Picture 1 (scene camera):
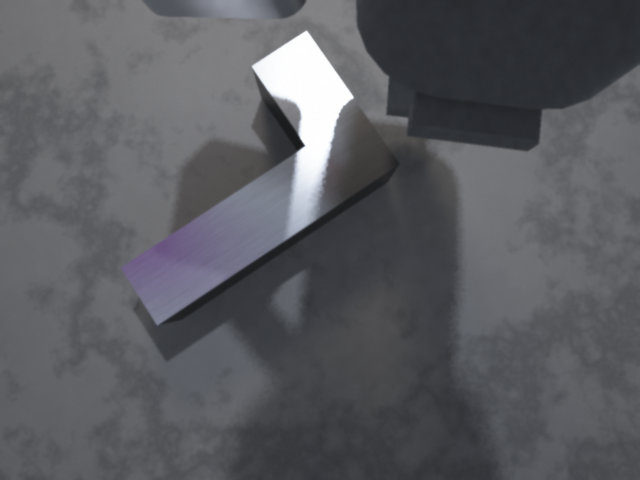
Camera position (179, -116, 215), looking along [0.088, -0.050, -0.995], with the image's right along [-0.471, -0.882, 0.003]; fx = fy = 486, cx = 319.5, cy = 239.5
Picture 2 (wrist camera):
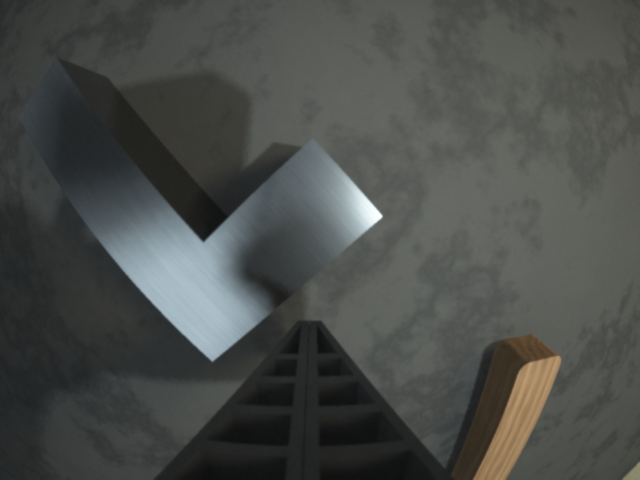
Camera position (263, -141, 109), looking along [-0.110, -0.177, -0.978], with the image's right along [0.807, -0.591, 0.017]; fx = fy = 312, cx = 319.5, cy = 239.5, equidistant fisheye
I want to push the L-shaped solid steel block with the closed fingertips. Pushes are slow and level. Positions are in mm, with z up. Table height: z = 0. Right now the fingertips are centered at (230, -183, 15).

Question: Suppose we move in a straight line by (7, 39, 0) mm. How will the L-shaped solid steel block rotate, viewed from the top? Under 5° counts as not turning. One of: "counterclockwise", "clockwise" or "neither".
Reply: counterclockwise

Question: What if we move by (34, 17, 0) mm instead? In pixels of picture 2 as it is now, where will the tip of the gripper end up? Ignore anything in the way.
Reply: (365, 238)

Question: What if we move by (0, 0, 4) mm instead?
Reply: (309, 341)
